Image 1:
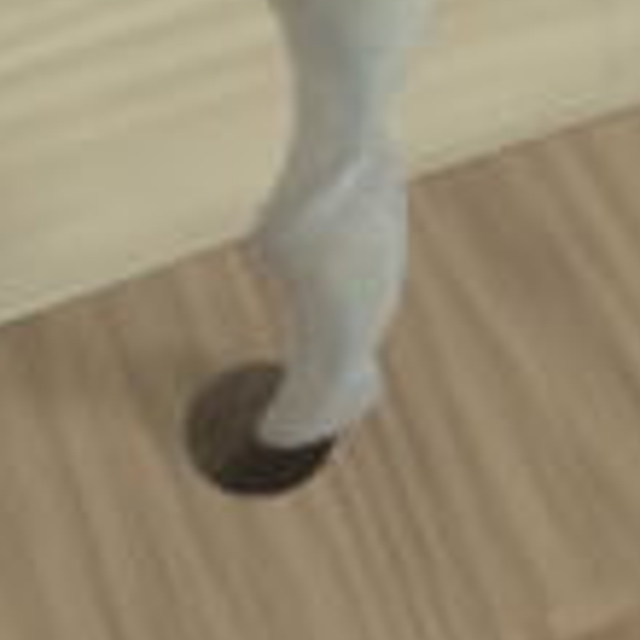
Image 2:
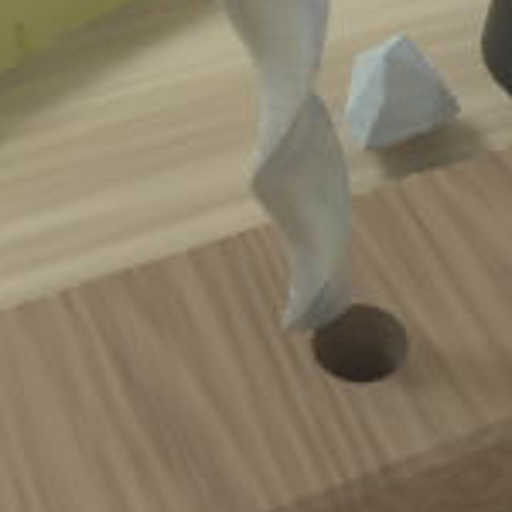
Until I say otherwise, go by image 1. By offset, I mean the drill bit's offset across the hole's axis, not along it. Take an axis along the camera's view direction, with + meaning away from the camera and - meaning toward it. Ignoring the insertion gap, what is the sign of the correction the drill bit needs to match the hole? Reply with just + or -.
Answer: +
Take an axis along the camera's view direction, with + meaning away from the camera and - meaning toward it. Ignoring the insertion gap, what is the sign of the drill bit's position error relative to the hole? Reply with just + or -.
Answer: -
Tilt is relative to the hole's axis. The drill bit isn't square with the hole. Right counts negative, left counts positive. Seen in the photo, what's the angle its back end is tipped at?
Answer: -6°
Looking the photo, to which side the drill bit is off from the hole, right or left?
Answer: Right
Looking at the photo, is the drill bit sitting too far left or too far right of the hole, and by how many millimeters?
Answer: Too far right, 4.4 mm
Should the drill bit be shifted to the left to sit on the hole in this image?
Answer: Yes
